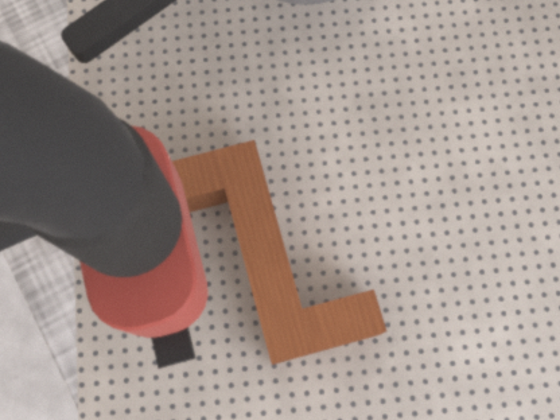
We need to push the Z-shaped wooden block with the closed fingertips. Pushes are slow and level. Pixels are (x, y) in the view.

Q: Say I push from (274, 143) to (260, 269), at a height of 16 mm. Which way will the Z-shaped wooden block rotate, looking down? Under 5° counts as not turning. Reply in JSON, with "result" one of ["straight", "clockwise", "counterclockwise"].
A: {"result": "counterclockwise"}
